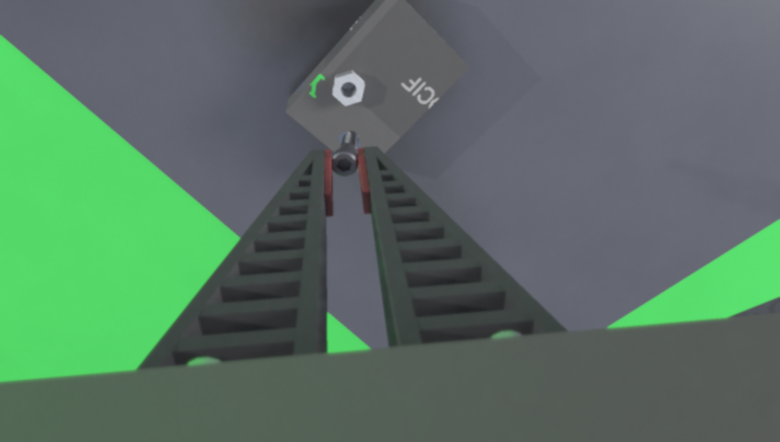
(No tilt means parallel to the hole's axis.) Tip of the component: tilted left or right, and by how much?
Right by 7°
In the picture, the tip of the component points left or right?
right
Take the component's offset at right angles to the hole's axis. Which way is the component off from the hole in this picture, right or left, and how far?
Left, 1.1 mm
